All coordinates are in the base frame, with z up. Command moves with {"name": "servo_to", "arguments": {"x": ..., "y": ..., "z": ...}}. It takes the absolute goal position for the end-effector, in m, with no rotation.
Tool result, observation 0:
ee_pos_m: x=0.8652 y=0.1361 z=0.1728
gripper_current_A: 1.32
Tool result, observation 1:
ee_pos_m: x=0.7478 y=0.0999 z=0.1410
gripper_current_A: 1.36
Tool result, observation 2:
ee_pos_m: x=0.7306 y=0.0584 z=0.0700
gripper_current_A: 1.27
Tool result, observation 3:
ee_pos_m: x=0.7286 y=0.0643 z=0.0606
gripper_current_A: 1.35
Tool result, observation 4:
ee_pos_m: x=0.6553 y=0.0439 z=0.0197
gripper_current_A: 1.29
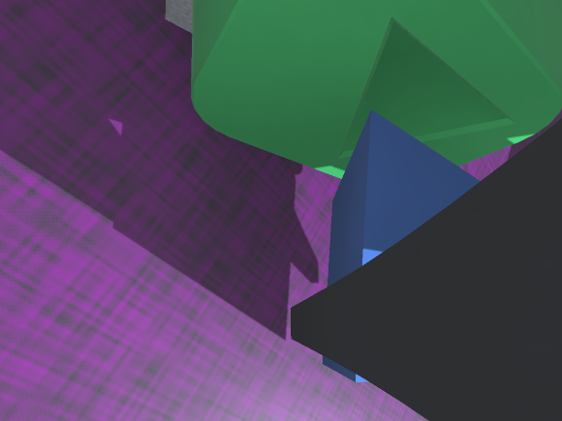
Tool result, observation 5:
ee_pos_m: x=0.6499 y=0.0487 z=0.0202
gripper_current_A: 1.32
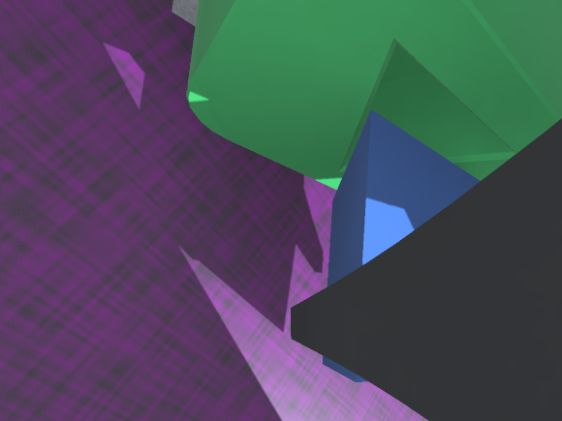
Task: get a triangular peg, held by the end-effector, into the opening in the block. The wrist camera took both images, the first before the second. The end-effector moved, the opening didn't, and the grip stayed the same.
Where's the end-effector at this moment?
x=0.6499 y=0.0487 z=0.0202

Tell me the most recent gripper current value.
1.32 A
